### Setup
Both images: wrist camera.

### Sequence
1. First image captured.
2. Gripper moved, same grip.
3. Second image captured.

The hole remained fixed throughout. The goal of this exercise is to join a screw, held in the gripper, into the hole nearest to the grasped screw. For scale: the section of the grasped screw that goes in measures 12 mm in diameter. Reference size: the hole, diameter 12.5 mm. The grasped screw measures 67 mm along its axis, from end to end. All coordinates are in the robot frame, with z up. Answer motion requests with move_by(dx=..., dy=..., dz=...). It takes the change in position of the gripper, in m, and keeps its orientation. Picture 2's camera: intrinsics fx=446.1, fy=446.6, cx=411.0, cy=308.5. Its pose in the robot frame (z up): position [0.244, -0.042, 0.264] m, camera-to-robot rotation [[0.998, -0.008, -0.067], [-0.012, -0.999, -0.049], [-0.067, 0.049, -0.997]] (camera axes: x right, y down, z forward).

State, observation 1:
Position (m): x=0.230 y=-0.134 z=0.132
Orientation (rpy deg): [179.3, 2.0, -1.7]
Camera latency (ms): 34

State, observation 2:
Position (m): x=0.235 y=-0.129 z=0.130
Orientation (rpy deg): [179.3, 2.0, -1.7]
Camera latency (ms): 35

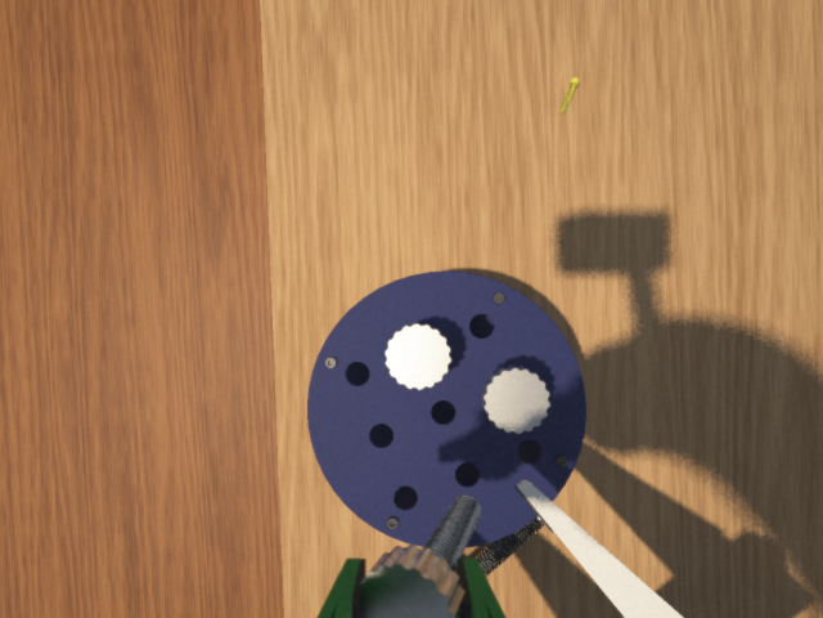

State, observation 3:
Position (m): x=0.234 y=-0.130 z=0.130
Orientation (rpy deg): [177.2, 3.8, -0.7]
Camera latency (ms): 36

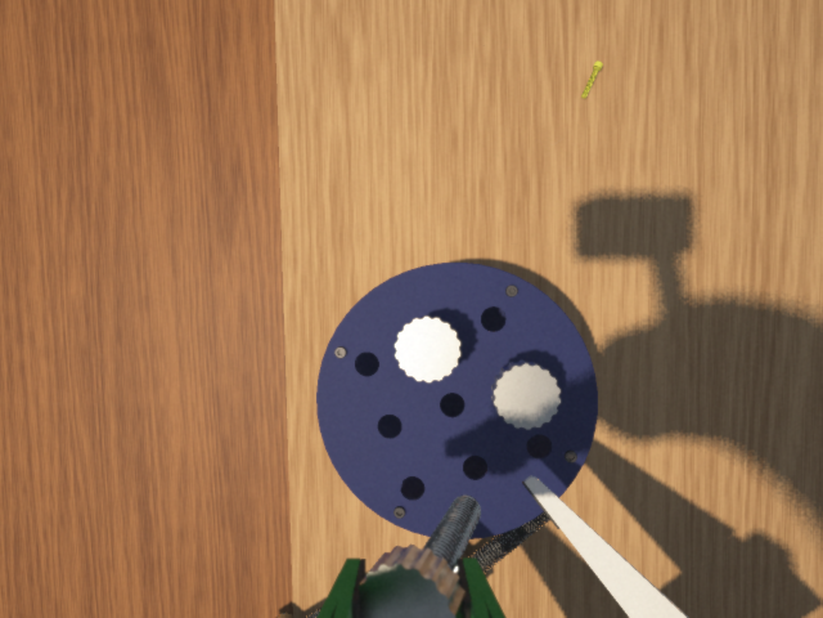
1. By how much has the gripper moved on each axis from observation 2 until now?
x=-0.001 y=-0.001 z=0.000
